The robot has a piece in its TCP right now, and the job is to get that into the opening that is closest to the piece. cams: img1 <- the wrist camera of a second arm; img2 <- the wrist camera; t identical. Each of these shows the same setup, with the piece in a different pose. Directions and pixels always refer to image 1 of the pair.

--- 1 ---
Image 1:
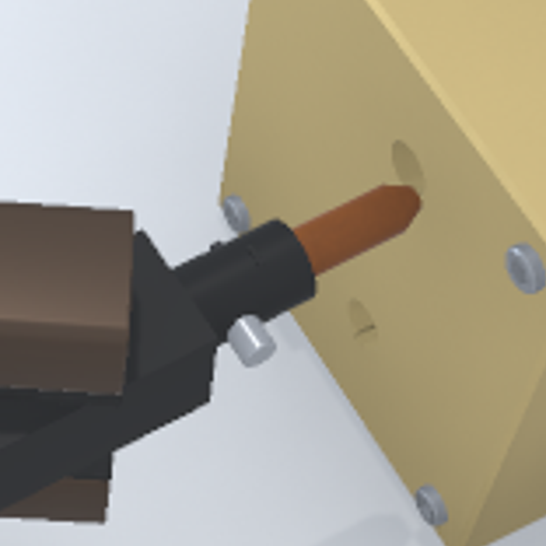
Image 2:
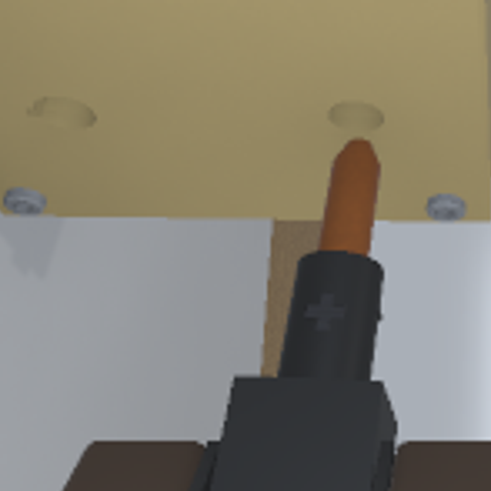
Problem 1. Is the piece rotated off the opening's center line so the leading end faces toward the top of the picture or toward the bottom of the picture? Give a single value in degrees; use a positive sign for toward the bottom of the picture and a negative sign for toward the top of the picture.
-2

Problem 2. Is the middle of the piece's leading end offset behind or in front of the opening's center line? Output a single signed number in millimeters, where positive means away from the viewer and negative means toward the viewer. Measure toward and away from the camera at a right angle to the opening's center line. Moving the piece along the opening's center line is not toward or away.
-2

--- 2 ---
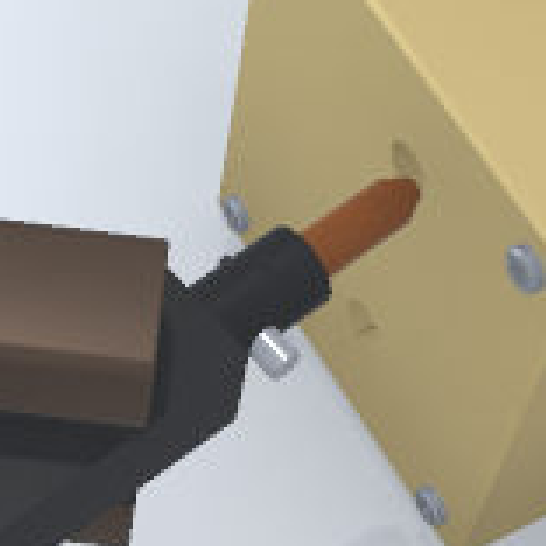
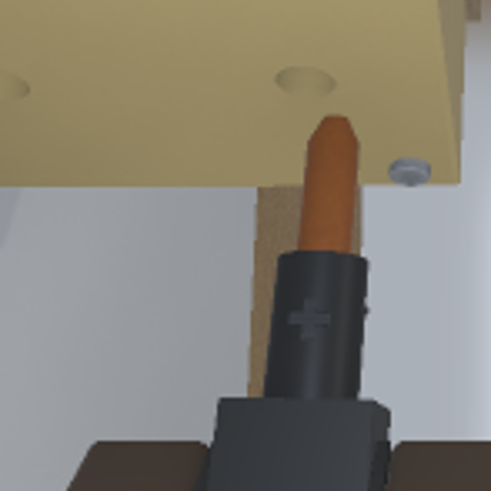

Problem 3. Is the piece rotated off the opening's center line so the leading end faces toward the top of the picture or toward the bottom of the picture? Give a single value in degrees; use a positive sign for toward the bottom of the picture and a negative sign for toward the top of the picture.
-9

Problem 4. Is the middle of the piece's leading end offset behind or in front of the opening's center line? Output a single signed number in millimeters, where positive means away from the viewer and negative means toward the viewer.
-4

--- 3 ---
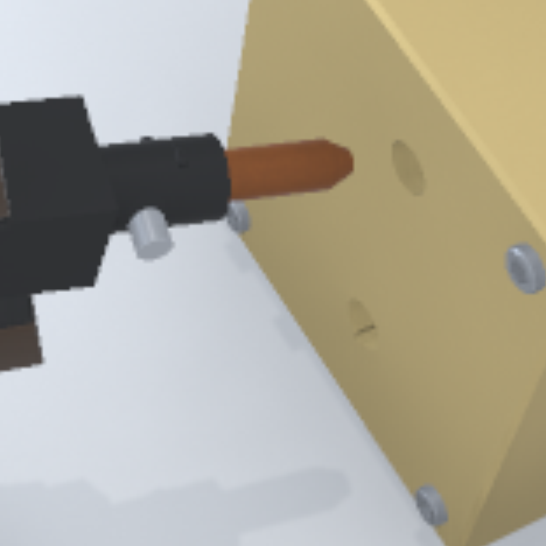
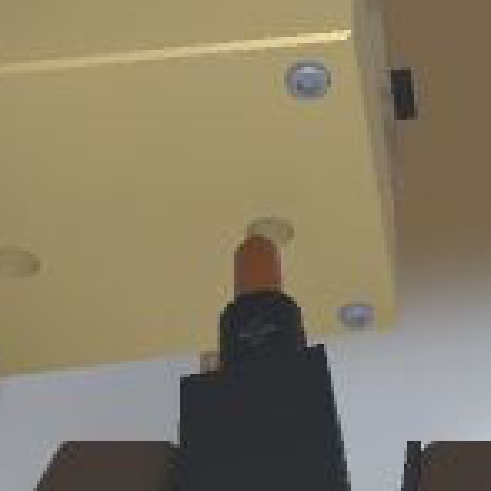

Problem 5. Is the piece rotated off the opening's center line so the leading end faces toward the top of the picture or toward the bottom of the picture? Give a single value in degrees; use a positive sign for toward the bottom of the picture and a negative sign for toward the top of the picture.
16

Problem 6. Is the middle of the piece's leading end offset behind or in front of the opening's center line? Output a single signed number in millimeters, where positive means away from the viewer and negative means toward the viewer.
2

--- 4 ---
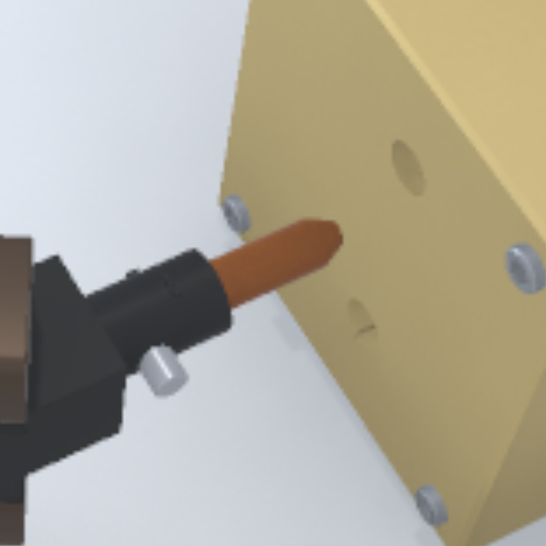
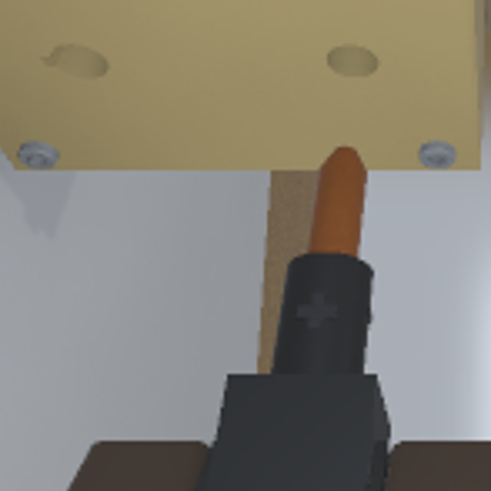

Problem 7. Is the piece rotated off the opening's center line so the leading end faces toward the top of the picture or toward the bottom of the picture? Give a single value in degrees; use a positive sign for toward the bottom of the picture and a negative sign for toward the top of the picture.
0

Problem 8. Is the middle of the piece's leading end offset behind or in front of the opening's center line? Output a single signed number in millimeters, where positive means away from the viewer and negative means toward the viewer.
-1

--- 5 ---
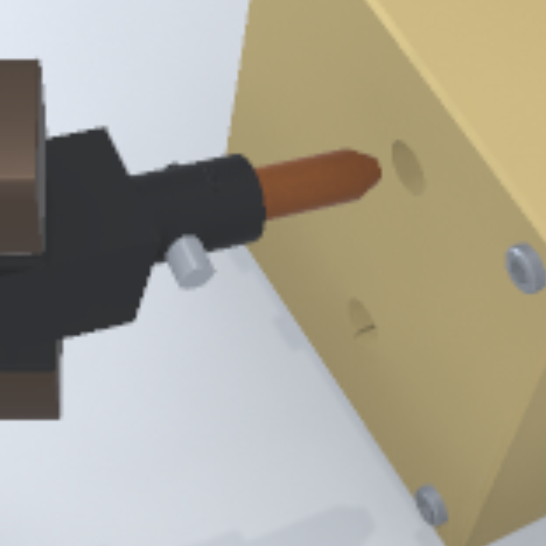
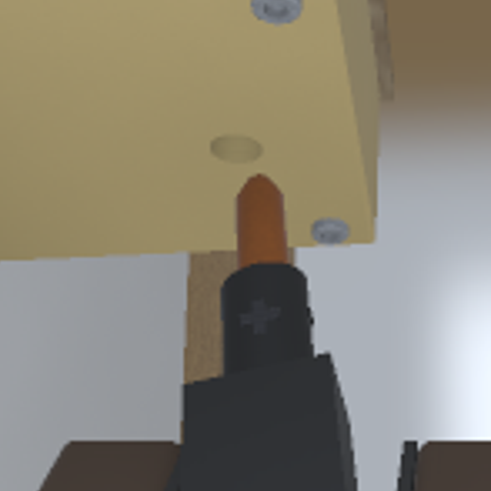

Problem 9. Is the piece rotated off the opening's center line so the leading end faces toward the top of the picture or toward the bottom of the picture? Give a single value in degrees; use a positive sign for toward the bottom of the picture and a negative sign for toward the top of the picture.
10

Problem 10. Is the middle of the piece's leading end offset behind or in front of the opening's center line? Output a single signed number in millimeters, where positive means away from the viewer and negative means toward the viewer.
-3

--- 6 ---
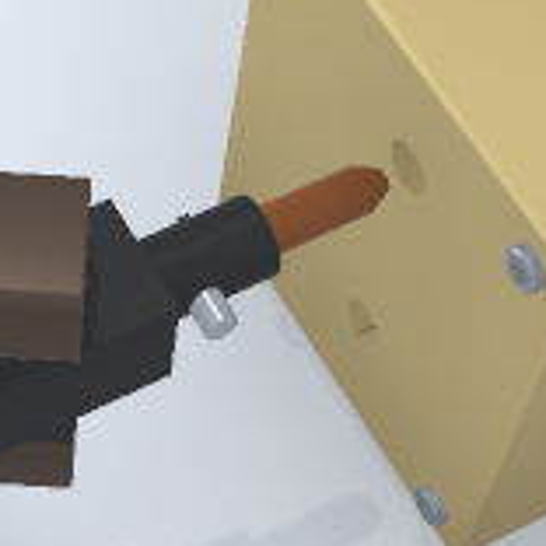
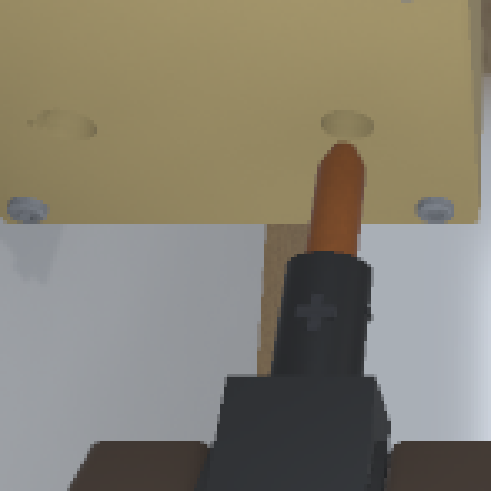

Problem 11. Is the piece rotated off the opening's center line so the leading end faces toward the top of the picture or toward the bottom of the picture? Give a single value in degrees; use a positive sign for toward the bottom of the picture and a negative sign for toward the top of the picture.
0

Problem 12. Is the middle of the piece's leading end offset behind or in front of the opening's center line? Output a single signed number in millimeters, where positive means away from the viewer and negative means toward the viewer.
0
